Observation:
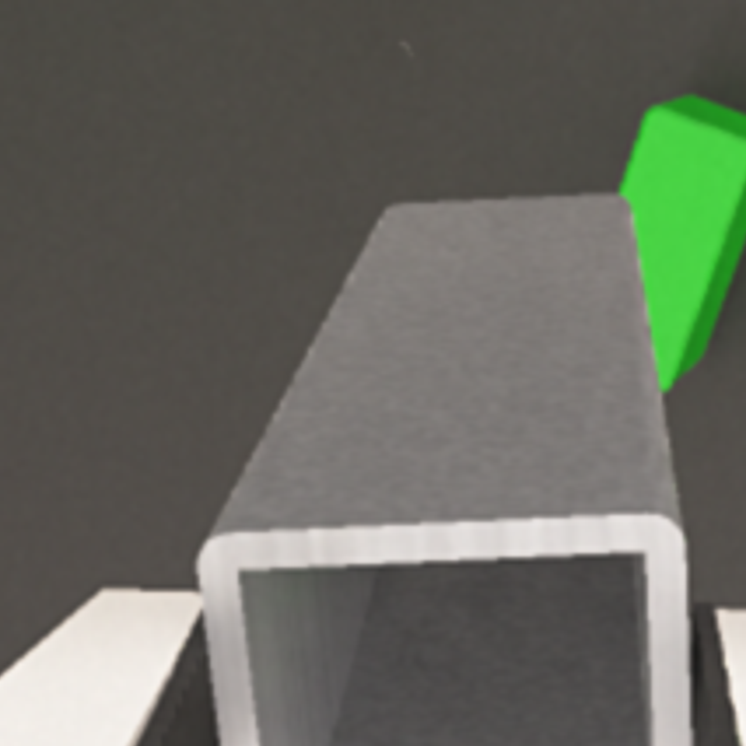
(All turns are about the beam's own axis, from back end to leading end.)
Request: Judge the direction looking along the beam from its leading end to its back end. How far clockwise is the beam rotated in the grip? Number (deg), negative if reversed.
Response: 5
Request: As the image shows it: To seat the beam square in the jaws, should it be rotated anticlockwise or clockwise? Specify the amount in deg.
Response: 5° clockwise
